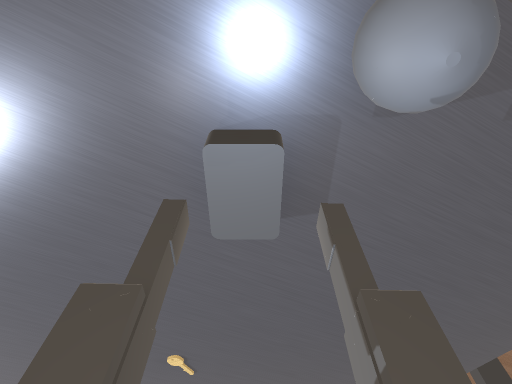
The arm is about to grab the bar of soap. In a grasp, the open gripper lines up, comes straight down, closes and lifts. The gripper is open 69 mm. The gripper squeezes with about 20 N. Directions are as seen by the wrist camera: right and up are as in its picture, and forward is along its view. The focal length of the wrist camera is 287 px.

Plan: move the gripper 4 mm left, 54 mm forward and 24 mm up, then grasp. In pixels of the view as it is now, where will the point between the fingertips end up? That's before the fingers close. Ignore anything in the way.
[248, 174]

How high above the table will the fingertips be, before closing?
16 mm

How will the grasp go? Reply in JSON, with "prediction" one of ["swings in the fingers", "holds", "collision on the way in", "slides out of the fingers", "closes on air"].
{"prediction": "holds"}

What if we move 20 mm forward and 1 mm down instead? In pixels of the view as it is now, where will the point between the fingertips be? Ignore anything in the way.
[253, 212]

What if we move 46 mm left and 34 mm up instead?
[166, 149]

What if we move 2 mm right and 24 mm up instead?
[257, 167]

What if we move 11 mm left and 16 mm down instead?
[233, 243]

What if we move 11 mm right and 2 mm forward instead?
[274, 212]

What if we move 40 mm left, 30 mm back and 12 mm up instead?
[159, 189]
